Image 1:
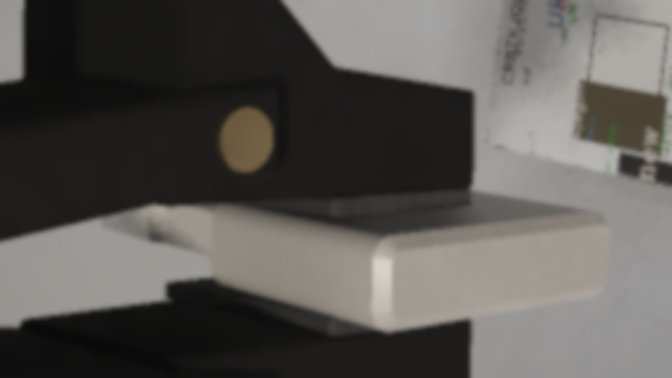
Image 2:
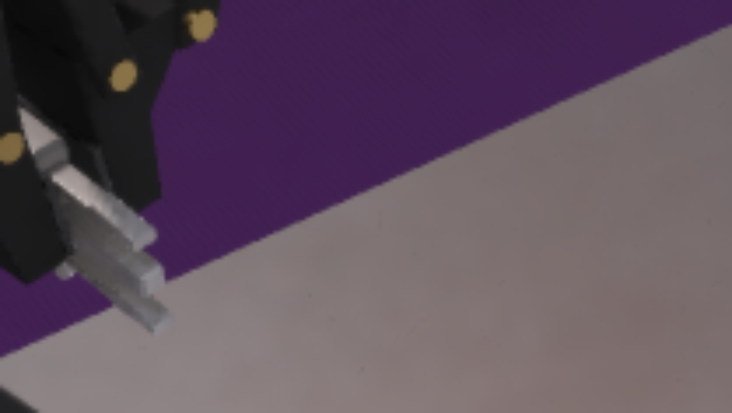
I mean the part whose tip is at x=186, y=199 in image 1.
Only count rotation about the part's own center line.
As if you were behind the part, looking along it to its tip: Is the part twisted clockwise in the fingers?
no

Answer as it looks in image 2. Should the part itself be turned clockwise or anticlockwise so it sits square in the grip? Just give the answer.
anticlockwise

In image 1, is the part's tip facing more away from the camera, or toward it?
away
